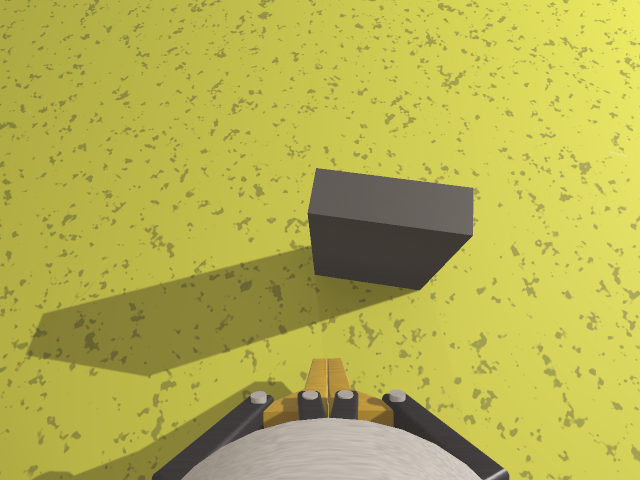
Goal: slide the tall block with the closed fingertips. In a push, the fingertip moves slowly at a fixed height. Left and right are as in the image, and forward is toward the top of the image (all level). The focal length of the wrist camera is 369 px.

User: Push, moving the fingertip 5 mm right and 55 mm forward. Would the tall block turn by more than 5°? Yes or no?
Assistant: Yes

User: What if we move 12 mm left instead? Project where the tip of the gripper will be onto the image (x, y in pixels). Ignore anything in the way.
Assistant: [296, 382]

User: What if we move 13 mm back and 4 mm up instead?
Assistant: [327, 419]

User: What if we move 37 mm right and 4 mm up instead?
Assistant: [424, 382]

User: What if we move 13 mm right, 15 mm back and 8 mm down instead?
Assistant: [360, 422]

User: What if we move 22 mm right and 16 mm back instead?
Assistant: [385, 429]
